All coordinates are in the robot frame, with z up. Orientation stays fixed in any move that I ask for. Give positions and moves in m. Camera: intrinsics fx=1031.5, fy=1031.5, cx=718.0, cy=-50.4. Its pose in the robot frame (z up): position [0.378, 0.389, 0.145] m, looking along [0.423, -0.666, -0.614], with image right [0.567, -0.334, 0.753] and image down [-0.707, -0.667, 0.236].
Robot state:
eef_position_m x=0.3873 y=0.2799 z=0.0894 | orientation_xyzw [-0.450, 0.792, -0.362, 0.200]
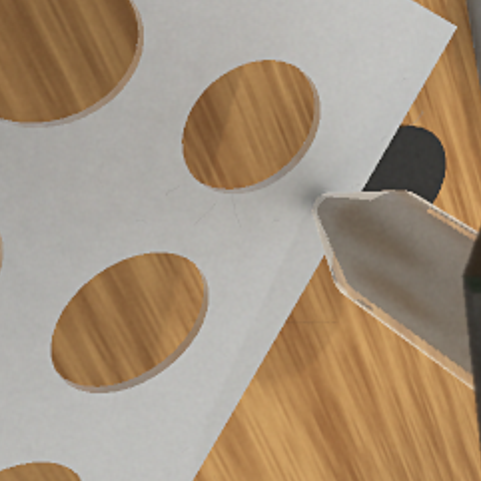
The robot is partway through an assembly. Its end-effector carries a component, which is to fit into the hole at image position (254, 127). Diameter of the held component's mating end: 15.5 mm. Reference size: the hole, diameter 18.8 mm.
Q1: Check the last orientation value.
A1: [-0.450, 0.792, -0.362, 0.200]
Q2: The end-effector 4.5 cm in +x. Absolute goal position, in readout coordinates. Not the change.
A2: x=0.4323 y=0.2799 z=0.0894
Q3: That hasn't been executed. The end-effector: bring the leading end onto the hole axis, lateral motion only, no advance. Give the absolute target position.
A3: x=0.3892 y=0.2969 z=0.0894
